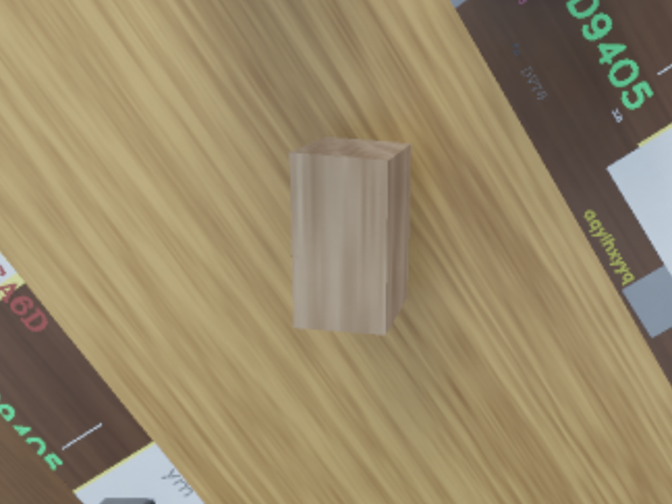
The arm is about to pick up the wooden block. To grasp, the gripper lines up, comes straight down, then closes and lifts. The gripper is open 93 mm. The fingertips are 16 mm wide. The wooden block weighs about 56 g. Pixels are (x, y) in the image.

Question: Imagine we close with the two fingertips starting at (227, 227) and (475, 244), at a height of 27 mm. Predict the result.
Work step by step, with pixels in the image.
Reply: Way in: clear.
The fingers overlap it by 17 mm from their tips.
Width at the pads: 33 mm
Once gripped, the pads press on it head-on.
Weight: about 56 g
Center of mass: (354, 232), 1 mm horizontally from the middle of where it's gripped
The pads can hold that.
Answer: It's held firmly, and lifts cleanly.
